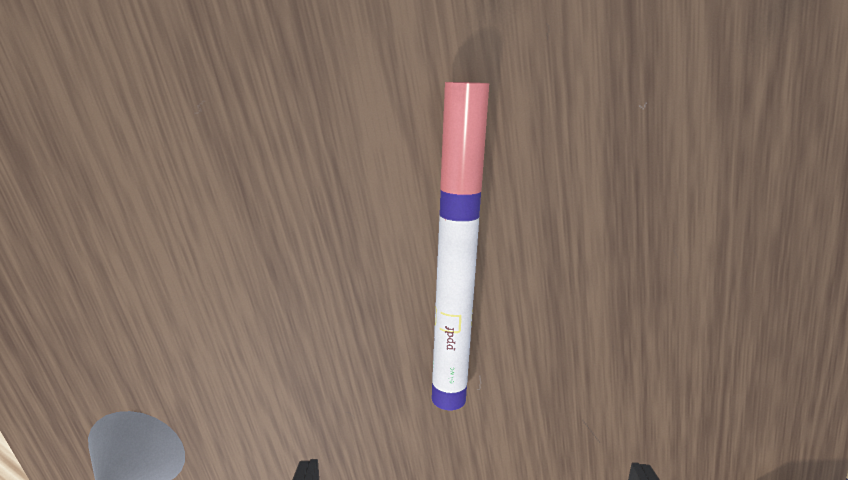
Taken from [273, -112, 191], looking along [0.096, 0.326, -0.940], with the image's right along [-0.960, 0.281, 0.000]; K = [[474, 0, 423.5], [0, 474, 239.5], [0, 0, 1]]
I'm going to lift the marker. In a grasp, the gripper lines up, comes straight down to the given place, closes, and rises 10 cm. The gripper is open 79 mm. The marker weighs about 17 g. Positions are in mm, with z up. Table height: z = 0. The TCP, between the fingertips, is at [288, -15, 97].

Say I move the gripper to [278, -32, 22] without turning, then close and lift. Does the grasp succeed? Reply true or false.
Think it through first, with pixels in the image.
Open fingertips: [368, 280] and [569, 283]
Their height above the table: 22 mm
Way in: clear.
Between the pads: nothing. They close 6 mm short of it.
Answer: false
